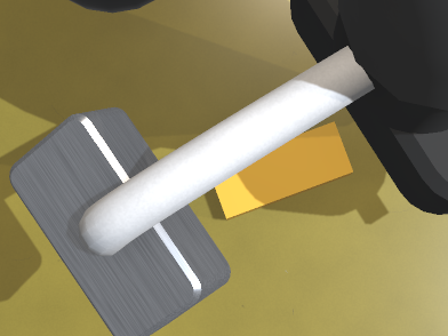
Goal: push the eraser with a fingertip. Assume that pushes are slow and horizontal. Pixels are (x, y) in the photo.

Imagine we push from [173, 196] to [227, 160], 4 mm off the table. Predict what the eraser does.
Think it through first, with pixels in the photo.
In the photo, it goes mostly right.
The center of mass is at [280, 171].
The push's line passes above the center of mass.
Pushing right, above the center of mass, turns it clockwise.
Answer: It slides, and turns clockwise by about 10° (seen from above).
